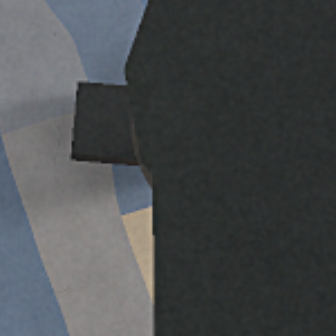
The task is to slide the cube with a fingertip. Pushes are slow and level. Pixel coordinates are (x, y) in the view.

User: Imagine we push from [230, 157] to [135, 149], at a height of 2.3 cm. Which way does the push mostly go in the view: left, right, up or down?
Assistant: left

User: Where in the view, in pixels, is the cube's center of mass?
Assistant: [109, 125]

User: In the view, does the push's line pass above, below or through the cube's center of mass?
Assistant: Below it

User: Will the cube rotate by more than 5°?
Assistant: Yes.
